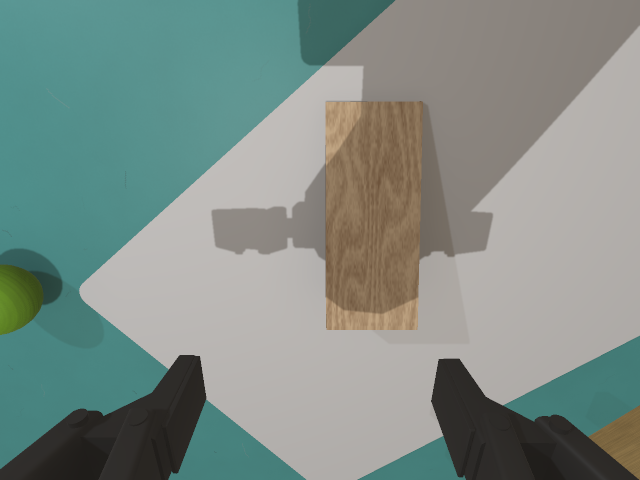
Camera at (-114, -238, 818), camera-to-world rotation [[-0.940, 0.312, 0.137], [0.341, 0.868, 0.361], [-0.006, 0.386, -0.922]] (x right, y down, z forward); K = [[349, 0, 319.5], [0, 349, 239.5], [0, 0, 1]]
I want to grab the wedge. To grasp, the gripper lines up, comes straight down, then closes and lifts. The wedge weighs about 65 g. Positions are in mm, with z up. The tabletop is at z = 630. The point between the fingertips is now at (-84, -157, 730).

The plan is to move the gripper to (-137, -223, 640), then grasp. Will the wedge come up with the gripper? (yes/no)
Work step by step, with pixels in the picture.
Open fingertips: (298, 108) and (458, 109)
Their height above the table: 10 mm
Way in: clear.
Between the pads: nothing. They close 3 mm short of it.
Answer: no
